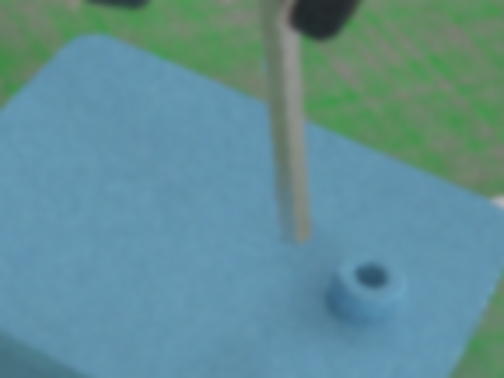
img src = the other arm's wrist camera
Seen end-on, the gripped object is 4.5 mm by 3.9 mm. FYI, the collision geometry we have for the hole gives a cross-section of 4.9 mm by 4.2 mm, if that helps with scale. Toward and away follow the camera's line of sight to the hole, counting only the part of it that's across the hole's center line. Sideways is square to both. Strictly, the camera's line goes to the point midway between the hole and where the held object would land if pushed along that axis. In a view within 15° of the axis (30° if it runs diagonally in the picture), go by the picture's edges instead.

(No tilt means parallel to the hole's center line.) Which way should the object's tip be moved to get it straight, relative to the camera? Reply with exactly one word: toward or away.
away
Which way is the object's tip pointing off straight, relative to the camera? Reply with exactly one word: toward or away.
toward
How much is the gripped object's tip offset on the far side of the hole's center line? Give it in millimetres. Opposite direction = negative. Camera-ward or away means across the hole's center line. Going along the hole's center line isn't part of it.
-6
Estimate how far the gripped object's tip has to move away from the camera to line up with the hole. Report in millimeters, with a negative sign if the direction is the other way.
6
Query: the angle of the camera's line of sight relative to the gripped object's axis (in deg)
56
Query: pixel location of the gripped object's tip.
[295, 237]
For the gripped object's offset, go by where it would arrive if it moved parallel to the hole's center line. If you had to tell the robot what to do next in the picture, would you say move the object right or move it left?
I'd say move it right.
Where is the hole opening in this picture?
[371, 274]
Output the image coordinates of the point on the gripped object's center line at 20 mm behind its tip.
[284, 92]
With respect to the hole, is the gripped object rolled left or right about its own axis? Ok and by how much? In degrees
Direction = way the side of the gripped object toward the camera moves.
Hard to tell from this view: somewhere between 25 degrees left and 11 degrees right. I'd look again from closer, or from another side.
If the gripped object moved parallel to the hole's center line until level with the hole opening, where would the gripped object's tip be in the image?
[281, 279]
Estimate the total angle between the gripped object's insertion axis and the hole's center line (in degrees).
19
